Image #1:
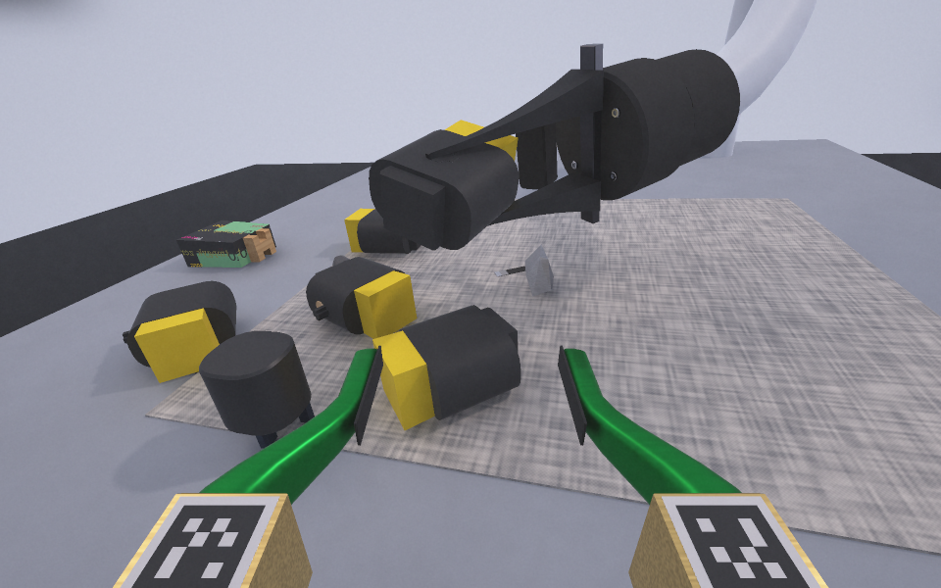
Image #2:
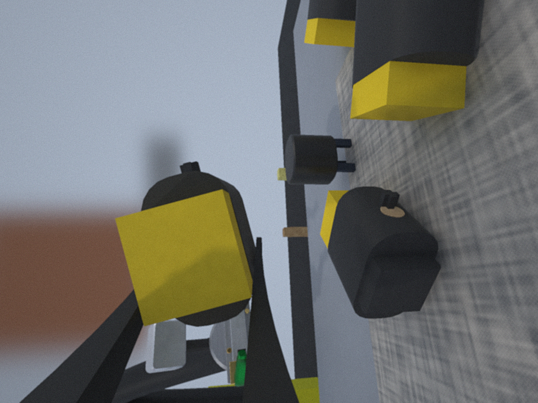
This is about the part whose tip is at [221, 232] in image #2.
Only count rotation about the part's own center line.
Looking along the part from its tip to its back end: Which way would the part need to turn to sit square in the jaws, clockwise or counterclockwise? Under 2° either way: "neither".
Counterclockwise
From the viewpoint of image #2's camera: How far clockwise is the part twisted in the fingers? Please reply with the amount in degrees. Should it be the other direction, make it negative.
-15
